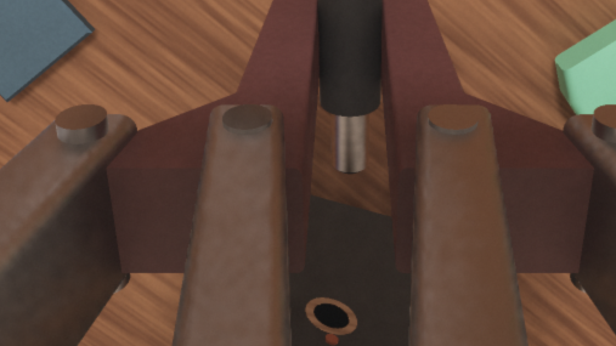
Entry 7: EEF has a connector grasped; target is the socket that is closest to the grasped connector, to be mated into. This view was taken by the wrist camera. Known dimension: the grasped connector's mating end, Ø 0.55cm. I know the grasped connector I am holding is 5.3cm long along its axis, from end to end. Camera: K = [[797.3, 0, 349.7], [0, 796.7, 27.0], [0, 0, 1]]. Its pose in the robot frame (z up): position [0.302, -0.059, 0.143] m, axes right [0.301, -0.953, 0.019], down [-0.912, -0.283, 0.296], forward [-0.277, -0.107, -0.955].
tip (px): (350, 166)
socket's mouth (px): (331, 315)
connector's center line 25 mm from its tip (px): (350, 10)
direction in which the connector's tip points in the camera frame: [0.00, 0.91, 0.41]
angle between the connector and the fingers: 90.0 degrees
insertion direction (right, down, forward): [-0.30, 0.91, 0.28]
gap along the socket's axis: 24.8 mm
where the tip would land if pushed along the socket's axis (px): (302, 304)
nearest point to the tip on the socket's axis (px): (381, 178)
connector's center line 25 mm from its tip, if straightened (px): (404, 10)
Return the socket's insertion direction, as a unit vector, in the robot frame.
[-1.00, 0.00, 0.00]
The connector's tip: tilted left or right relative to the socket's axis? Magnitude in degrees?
right, 15.8 degrees
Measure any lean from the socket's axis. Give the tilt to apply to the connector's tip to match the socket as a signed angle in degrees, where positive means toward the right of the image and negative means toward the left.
-15.8°
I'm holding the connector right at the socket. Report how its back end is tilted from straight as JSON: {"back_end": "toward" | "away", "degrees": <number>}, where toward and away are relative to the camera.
{"back_end": "toward", "degrees": 10.6}
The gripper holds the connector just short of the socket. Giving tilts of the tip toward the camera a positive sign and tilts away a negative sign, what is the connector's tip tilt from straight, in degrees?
-10.6°
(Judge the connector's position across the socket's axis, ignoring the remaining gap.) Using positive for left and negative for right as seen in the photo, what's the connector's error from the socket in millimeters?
+4.9 mm
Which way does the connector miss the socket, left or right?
left
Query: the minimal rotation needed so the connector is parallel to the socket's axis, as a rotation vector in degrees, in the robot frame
[0, 7, -18]
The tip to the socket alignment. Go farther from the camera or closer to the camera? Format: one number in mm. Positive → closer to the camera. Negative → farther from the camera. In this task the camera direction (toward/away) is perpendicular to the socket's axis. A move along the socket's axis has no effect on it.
+0.1
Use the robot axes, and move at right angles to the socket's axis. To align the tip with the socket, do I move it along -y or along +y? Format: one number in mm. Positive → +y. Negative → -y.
-4.8
